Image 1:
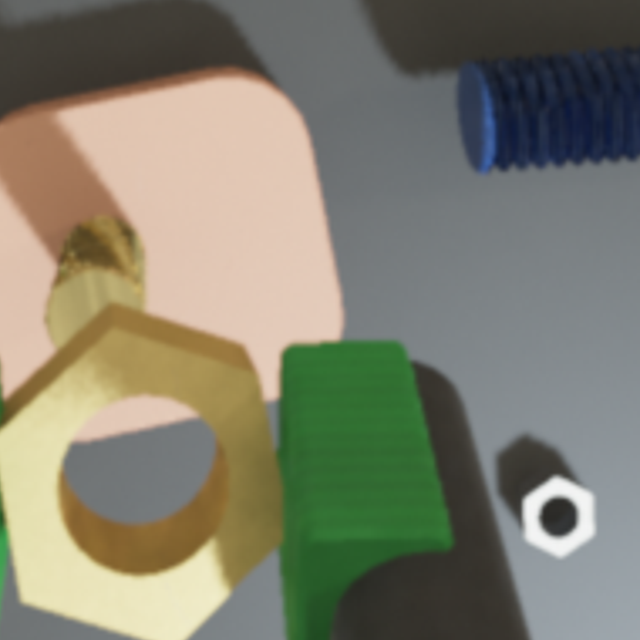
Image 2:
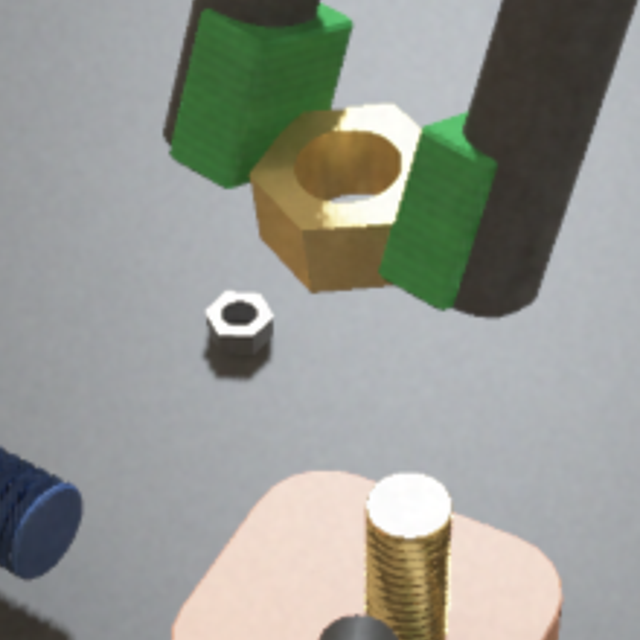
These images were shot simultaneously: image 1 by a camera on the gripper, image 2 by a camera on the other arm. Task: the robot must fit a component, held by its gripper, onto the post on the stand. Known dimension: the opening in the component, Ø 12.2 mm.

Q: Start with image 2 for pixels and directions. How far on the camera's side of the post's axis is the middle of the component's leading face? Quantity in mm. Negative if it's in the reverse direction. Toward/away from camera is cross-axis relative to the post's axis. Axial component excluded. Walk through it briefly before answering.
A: Image 2: leading end at (356, 231), post at (409, 504)
Image 1: leading end at (138, 442), post at (95, 318)
Let g be the gap along the axis, d the offset away from image 2's camera, and s the offset to the right in image 2
s ≈ -6.9 mm
In image 2 it looks 31.3 mm out along the axis: 0.65 g + 0.76 d + 0.01 s = 31.3
In image 1 it looks 4.6 mm across the axis (right is positive): 0.71 d - 0.71 s = 4.6
Solving: g = 48.8 mm, d = -0.4 mm
Answer: +0.4
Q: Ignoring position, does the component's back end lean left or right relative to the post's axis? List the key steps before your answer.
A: Leading end at (356, 231)
10 mm back along its center line: (348, 166)
If it were straight, that would be at (356, 164)
The difference has a component of 7.4 px left
At about 8.99 px/mm, that's 7.4 / 8.99 = 0.8 mm
Its back end leans asin(0.8 / 10) = 5° that way, so its leading end points right
Answer: Left
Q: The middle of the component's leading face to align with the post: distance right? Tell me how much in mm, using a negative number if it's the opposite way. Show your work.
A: Leading end at (356, 231), post at (409, 504)
Gap along the axis ≈ 49.1 mm
Pushed straight on, it lands at (357, 506)
Its miss has a component of 52.0 px left
Scale that way ≈ 7.56 px/mm
Offset = 52.0 / 7.56 = 6.9 mm
Answer: +6.9
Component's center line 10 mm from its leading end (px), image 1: (143, 485)
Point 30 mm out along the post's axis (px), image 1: (82, 413)
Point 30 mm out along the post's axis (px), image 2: (413, 345)
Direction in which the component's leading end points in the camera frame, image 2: [0.03, 0.64, 0.77]
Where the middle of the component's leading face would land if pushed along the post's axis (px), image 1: (140, 278)
